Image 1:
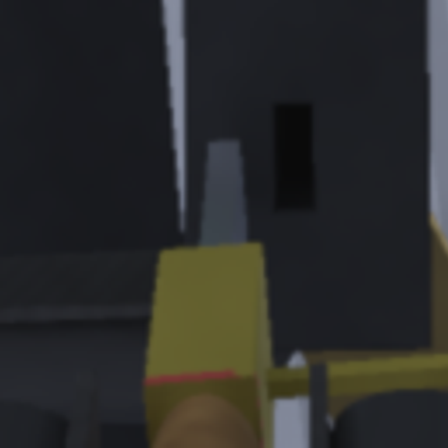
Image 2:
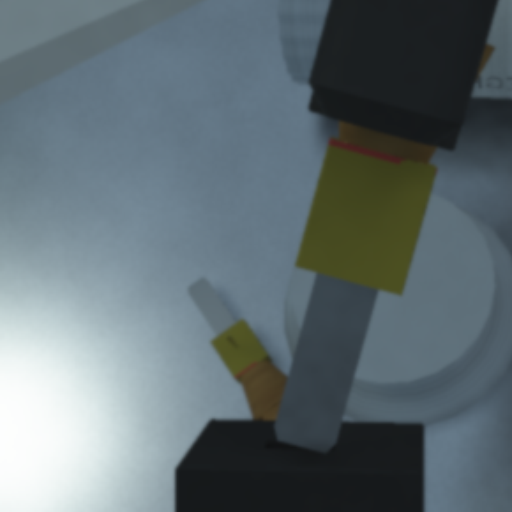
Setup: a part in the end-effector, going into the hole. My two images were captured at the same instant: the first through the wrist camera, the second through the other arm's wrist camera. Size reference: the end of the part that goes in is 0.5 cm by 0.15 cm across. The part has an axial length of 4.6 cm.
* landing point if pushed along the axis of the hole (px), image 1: (229, 169)
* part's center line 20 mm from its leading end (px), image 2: (369, 202)
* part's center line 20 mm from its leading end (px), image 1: (212, 410)
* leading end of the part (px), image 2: (302, 444)
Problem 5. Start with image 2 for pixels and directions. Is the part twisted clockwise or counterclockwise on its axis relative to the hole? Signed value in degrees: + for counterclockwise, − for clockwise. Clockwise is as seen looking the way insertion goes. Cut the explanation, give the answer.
3
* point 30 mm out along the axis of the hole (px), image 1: (273, 346)
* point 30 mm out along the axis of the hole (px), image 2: (299, 78)
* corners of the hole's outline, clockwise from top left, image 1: (273, 105), (312, 105), (313, 211), (274, 211)
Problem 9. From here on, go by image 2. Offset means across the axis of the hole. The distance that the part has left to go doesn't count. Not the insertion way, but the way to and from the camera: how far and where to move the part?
3.4 mm farther from the camera
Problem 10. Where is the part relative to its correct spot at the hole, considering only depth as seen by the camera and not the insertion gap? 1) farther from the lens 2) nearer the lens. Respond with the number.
2
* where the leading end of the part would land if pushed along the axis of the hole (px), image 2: (302, 457)
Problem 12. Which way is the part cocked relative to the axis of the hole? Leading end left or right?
left
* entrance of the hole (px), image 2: (300, 444)
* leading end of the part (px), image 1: (228, 175)
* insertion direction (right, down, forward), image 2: [0.00, 1.00, 0.09]
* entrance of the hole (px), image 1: (293, 158)
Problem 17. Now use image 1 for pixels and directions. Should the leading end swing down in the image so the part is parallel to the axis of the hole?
yes
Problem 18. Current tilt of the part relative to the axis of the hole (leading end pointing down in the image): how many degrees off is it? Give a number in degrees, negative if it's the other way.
-15
